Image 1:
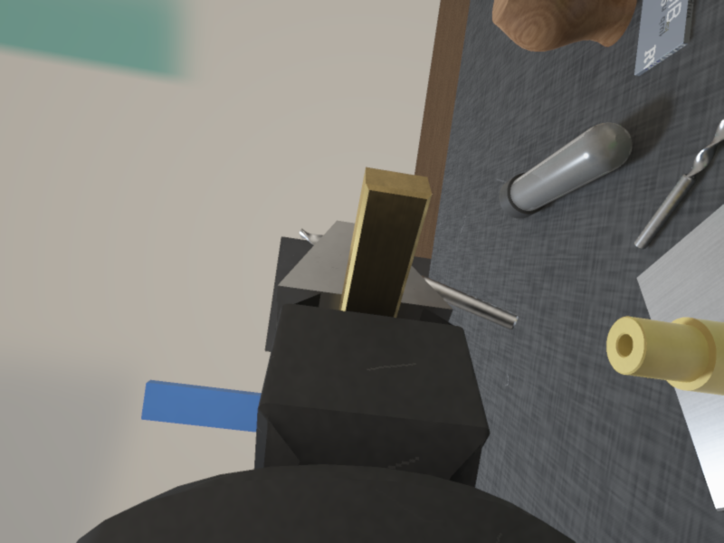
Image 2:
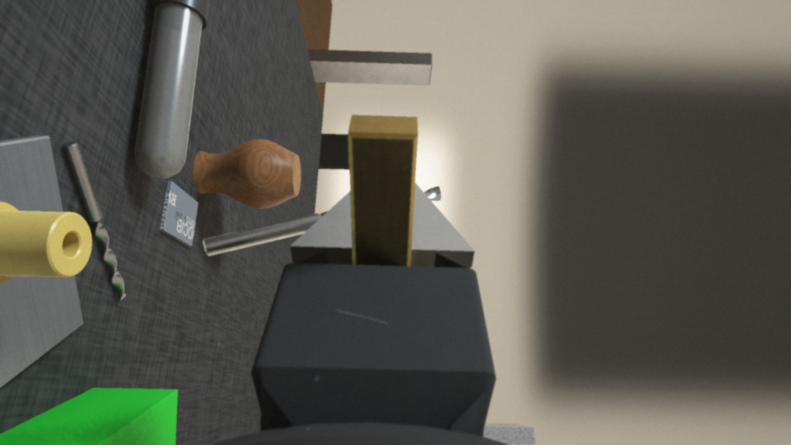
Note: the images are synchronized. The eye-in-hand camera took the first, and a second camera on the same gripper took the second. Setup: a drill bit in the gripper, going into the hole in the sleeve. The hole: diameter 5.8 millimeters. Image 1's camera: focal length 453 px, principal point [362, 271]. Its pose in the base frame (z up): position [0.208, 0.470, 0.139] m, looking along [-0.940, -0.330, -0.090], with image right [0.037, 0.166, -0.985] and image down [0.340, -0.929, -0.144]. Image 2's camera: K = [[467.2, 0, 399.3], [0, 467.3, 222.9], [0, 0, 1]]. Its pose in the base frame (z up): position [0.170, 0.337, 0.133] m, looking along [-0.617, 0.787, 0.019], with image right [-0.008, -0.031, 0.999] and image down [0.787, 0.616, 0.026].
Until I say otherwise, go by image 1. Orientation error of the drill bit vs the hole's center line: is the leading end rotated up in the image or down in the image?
Down
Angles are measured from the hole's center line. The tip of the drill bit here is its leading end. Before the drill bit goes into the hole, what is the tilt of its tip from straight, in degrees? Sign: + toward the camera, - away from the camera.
+20.0°
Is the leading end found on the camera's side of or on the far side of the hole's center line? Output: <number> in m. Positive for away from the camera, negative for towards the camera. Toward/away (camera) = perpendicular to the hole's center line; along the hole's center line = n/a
0.0003
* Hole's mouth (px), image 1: [624, 344]
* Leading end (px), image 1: [515, 322]
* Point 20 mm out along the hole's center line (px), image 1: [550, 334]
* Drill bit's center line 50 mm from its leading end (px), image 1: [341, 249]
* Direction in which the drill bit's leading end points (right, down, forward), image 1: [0.89, 0.38, -0.26]
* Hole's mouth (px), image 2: [72, 244]
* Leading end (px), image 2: [204, 248]
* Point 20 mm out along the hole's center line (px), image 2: [160, 246]
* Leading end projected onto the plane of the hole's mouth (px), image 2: [77, 244]
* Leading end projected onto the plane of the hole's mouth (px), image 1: [624, 338]
